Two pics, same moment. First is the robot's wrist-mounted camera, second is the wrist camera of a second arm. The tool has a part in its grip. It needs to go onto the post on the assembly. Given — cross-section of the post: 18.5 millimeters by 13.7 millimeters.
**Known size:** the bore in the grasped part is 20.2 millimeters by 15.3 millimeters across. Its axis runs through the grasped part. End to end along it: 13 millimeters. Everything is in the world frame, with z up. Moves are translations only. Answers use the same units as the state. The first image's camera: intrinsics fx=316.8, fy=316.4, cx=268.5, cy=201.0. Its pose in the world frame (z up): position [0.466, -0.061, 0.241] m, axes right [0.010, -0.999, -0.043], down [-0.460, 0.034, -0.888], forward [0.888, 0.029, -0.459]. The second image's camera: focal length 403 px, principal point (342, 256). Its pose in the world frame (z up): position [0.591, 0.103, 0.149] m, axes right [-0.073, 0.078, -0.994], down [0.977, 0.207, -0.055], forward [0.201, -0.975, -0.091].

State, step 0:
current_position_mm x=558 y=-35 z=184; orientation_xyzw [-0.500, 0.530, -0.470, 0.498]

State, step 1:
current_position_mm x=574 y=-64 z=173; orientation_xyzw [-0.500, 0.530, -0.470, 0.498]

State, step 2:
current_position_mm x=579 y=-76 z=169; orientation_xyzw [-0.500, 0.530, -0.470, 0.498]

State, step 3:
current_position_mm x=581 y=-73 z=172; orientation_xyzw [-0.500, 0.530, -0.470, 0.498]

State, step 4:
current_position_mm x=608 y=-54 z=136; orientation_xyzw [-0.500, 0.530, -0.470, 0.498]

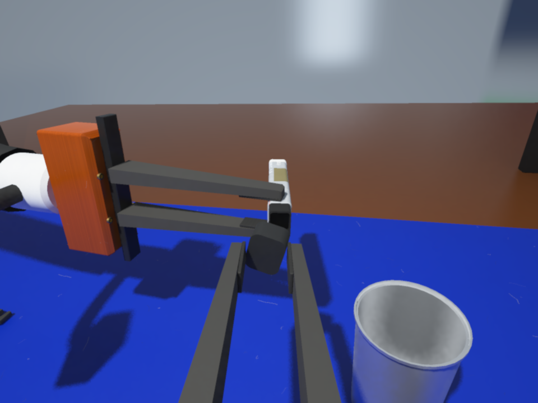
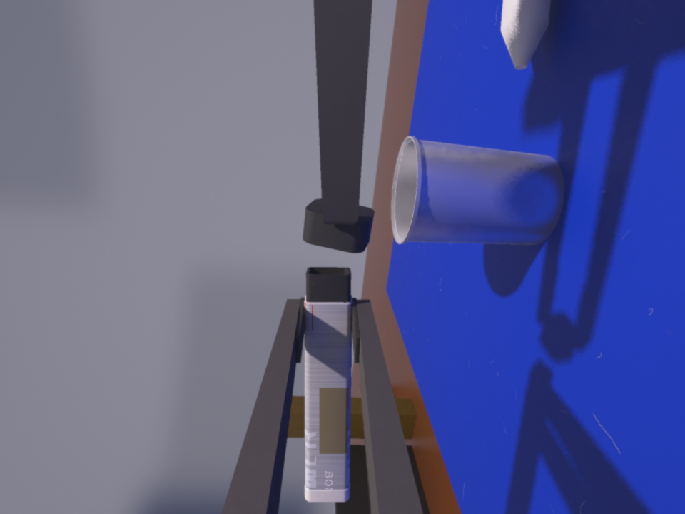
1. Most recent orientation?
[-0.500, 0.530, -0.470, 0.498]
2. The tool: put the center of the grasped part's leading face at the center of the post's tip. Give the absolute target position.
x=622 y=-60 z=138
